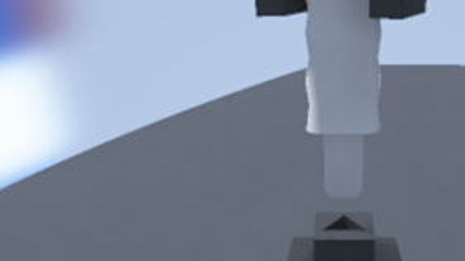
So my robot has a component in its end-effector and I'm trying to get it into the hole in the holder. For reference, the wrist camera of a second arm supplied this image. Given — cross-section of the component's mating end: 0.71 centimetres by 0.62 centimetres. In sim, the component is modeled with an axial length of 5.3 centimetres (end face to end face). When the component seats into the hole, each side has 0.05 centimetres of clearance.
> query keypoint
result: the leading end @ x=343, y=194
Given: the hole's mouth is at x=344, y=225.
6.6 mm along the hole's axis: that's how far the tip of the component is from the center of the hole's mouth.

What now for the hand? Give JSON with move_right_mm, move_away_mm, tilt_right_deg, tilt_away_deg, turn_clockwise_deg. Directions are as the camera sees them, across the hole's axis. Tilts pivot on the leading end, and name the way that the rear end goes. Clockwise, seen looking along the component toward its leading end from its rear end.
{"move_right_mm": 0.1, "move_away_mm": 0.3, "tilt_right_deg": 0, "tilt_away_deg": 0, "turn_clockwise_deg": 0}
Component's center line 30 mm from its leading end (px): x=343, y=37
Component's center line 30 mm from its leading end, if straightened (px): x=343, y=37
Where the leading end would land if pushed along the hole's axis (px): x=343, y=225
